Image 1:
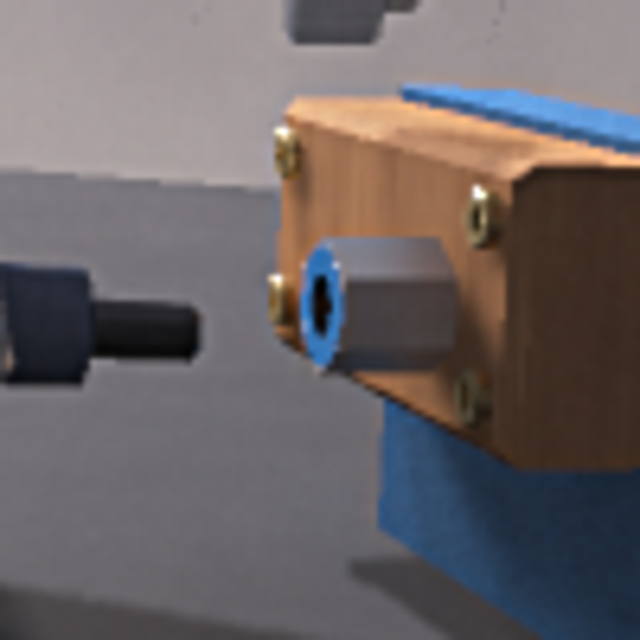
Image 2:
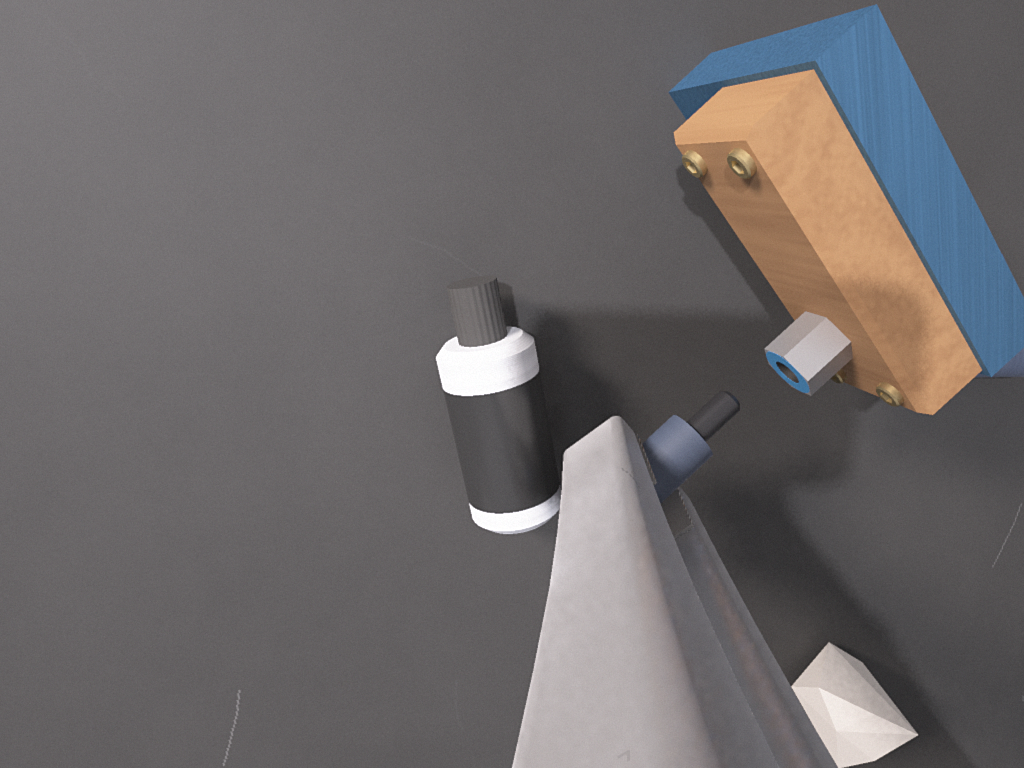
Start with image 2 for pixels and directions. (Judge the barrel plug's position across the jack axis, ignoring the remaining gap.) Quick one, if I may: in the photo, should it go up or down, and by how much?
Down, 3.5 mm
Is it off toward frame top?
Yes
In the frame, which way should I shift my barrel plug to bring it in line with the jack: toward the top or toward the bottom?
bottom
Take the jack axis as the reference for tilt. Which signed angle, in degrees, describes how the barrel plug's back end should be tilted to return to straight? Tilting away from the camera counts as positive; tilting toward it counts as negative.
+3°
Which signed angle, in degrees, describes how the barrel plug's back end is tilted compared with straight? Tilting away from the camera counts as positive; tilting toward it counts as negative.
-3°
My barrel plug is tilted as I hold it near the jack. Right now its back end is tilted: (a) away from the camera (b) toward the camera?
b
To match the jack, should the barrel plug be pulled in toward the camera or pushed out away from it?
Pulled in
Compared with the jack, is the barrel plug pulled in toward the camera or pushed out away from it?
Pushed out
